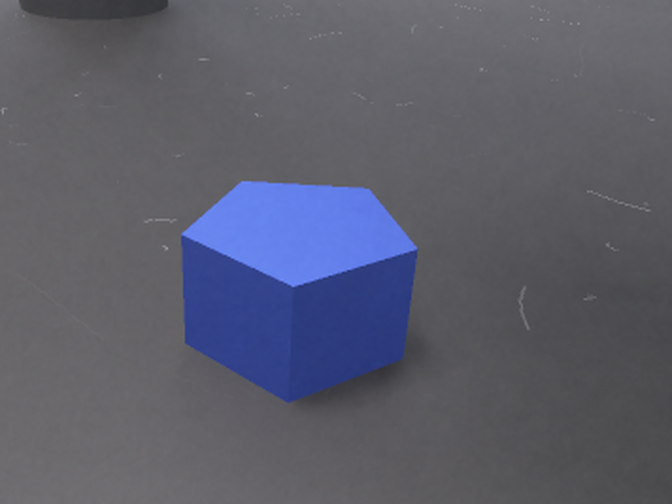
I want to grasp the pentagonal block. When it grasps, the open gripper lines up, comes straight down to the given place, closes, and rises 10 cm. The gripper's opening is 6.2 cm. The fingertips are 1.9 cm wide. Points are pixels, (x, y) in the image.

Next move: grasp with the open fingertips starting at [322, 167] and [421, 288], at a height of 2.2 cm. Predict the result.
It's held firmly, and lifts cleanly.
